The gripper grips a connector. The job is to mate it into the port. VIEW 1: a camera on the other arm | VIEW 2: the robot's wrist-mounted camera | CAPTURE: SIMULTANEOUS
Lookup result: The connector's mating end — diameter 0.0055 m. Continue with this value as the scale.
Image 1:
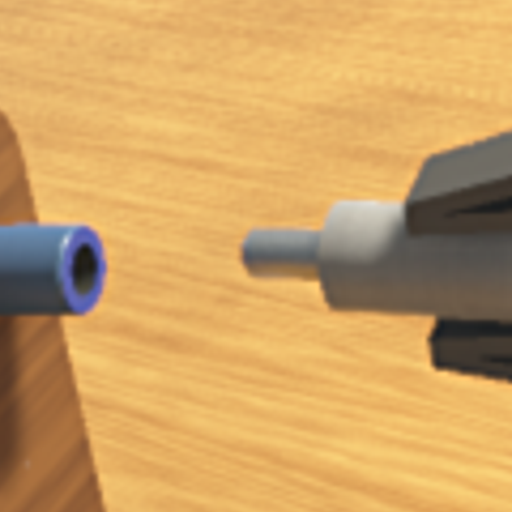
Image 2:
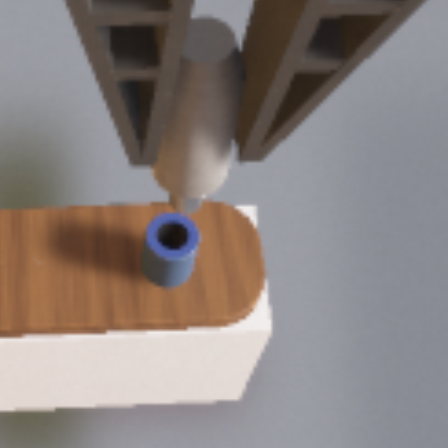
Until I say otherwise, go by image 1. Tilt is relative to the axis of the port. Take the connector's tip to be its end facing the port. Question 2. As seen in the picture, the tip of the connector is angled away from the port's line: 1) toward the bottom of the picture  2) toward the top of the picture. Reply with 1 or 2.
2
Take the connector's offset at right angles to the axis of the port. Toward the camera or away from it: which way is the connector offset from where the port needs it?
Away
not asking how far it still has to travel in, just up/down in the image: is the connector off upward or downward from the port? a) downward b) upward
b
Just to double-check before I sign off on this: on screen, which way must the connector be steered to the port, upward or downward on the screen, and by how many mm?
Downward, 2 mm
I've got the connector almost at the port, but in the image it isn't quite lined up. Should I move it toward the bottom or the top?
bottom
